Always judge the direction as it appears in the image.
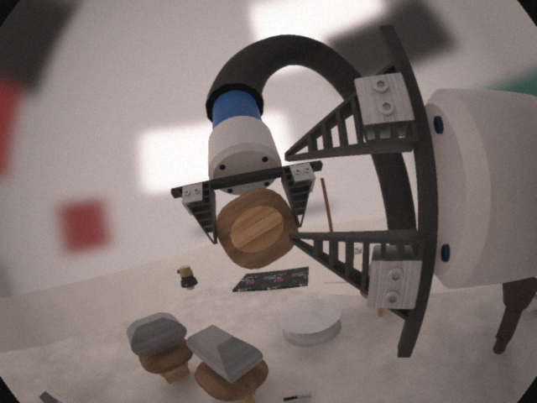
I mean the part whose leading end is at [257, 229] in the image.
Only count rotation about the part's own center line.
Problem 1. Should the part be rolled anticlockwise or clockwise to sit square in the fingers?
Clockwise
